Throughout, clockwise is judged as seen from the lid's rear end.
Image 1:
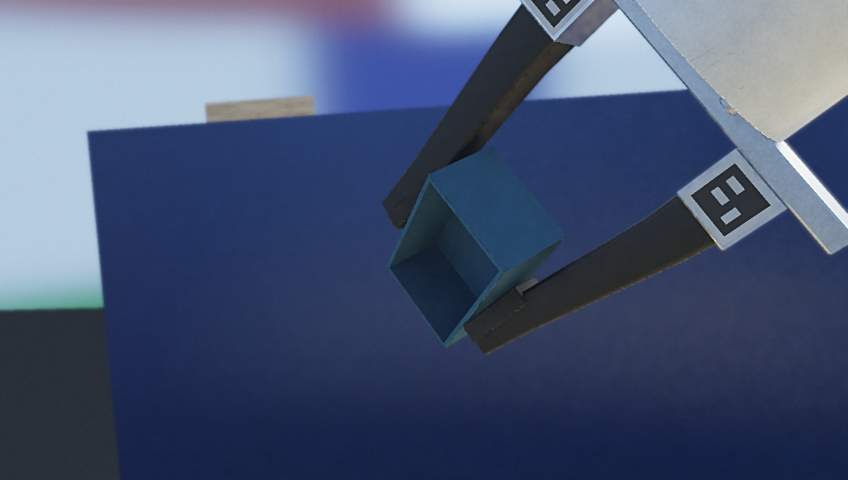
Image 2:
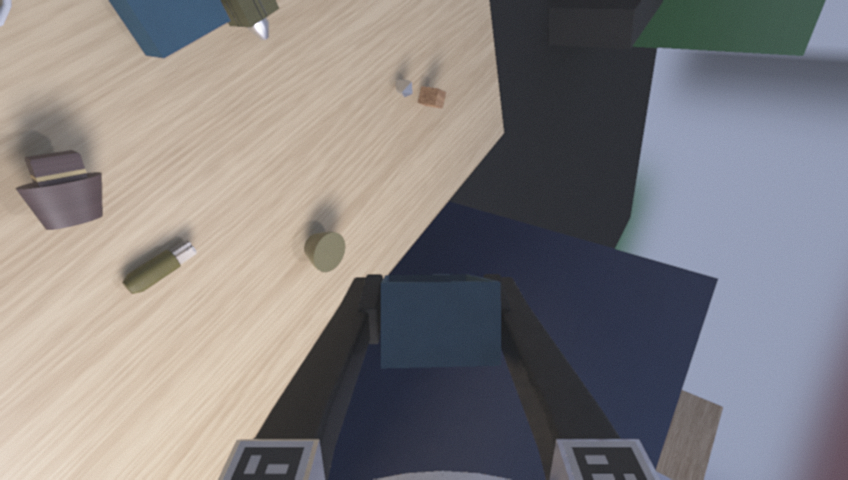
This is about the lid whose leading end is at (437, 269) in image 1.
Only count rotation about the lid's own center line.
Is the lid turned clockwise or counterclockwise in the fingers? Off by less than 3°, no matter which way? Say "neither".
Clockwise
